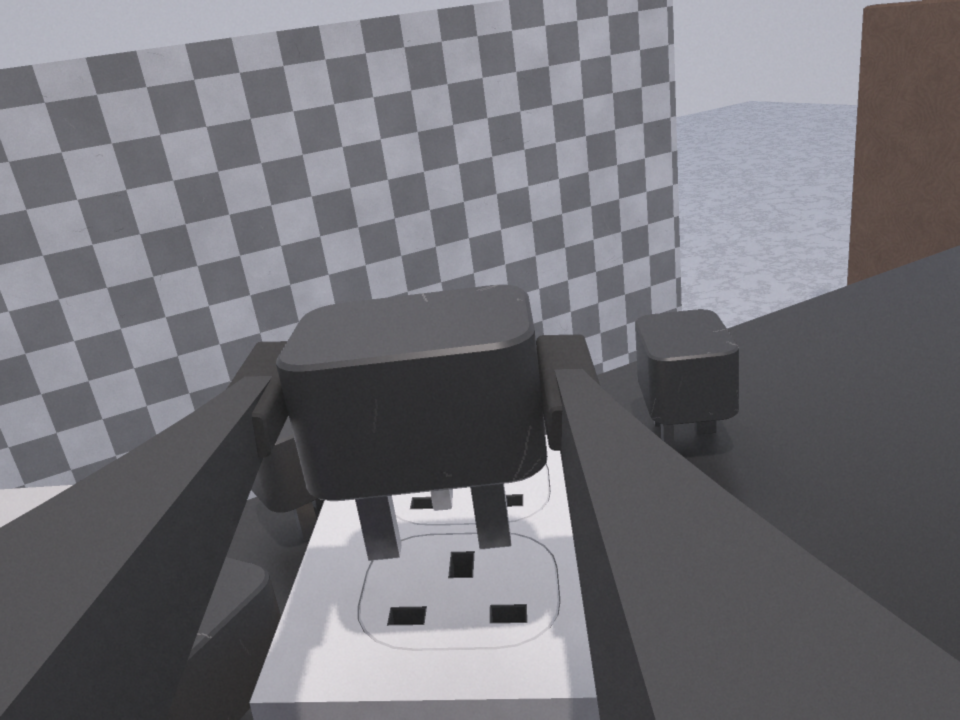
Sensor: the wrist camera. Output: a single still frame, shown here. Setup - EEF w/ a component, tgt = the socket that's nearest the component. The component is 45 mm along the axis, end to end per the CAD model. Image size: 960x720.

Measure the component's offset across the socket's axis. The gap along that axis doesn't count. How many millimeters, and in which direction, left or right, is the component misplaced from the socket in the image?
3 mm, left
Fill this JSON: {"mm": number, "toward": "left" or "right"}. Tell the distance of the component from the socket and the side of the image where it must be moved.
{"mm": 3, "toward": "right"}
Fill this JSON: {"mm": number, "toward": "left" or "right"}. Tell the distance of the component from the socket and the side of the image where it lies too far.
{"mm": 3, "toward": "left"}
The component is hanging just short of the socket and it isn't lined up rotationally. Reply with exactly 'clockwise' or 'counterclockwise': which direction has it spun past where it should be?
counterclockwise
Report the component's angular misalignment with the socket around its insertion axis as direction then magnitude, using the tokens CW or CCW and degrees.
CCW 2
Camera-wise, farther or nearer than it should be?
Nearer
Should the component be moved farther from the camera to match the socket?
Yes
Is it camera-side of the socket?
Yes.
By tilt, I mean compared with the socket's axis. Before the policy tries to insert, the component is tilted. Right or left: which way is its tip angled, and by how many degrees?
Right, 4 degrees
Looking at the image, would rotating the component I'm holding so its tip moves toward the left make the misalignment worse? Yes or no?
No
